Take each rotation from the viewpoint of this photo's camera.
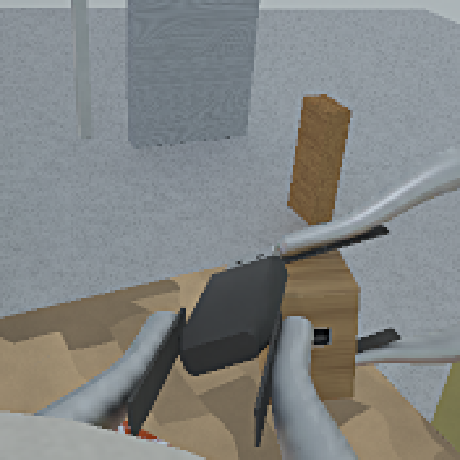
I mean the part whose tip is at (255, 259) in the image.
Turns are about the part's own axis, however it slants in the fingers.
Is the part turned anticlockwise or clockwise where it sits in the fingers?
anticlockwise
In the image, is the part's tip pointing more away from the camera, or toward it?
away
